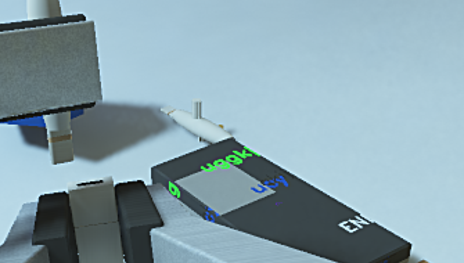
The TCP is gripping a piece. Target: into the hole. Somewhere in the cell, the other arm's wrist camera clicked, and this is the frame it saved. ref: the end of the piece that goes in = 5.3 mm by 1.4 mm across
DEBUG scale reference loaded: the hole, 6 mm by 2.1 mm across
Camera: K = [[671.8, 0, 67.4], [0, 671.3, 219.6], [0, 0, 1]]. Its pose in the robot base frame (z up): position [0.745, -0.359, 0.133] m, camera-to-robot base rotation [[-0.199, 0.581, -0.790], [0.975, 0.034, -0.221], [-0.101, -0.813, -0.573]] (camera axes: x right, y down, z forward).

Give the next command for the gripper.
Roll the piece 19° clockwise, as seen from its back end. Shift the piece 5.2 mm right and 2.6 mm toward the camera. Then slide it straight in.

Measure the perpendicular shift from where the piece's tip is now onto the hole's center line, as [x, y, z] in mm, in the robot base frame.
[1.1, 5.6, 0.9]

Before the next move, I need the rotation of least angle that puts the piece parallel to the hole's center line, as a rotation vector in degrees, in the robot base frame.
[1, 2, 1]

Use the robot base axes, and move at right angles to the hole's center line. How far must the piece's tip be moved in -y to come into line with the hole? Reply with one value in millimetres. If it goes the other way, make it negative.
-5.6

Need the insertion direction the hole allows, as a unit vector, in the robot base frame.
[0.24, 0.10, -0.96]
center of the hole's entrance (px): (90, 183)
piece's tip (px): (62, 162)
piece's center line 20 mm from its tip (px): (51, 69)
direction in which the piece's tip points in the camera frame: [0.12, 0.94, 0.31]
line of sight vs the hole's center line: 73°
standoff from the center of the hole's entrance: 4.8 mm
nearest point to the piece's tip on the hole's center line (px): (87, 161)
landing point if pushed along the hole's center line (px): (66, 183)
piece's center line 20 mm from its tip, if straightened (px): (48, 70)
